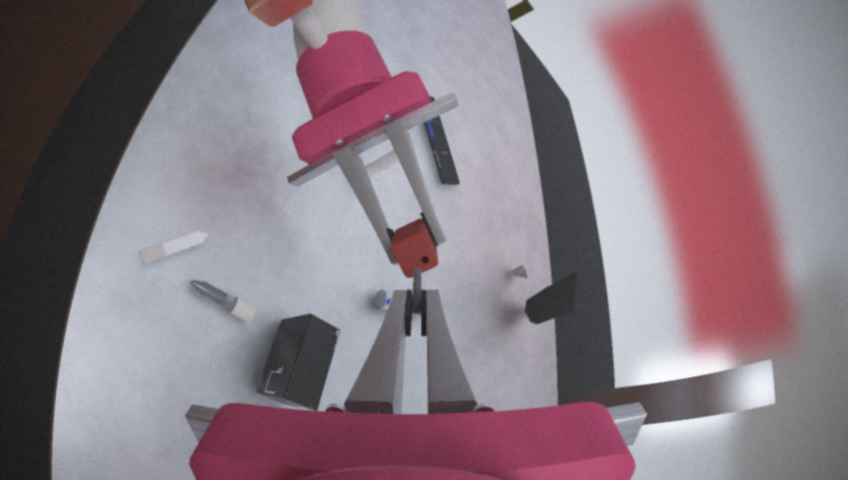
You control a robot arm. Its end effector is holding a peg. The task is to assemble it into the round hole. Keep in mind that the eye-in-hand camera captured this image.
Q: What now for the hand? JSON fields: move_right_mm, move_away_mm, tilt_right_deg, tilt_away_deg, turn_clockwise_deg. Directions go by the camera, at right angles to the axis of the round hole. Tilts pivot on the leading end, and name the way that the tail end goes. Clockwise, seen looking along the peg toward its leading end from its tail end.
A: {"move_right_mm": 3.6, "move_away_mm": -1.0, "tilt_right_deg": 0, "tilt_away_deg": 0, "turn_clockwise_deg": 0}
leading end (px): (417, 271)
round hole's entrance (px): (424, 260)
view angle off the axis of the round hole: 19°
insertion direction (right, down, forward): [0.00, -0.28, 0.96]
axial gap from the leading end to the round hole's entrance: 14.9 mm
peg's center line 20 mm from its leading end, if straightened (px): (417, 285)
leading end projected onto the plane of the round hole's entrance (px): (418, 261)
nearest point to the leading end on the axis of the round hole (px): (424, 269)
